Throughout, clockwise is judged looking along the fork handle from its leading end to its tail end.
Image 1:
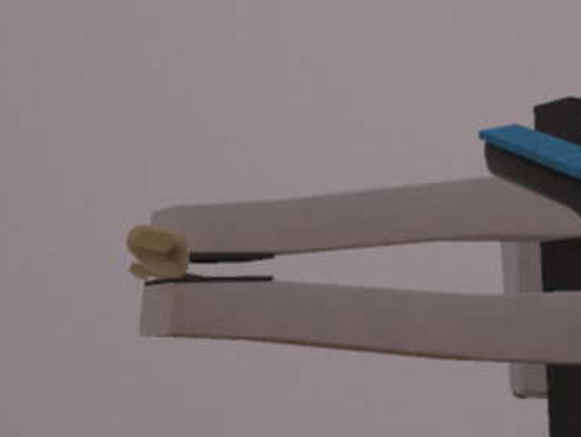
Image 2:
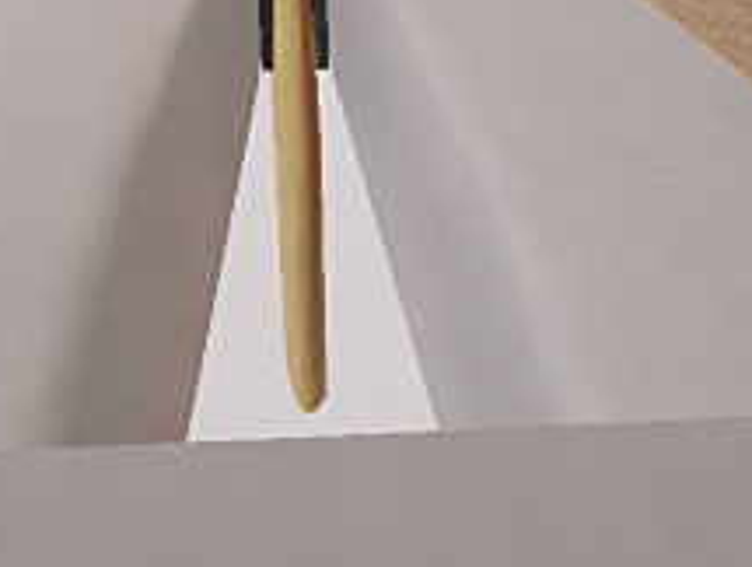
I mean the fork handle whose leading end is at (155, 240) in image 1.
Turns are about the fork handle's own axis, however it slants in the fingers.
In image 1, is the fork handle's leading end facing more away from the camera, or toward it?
Toward

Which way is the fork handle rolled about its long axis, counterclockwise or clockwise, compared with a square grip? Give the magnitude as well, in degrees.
Clockwise, 12°
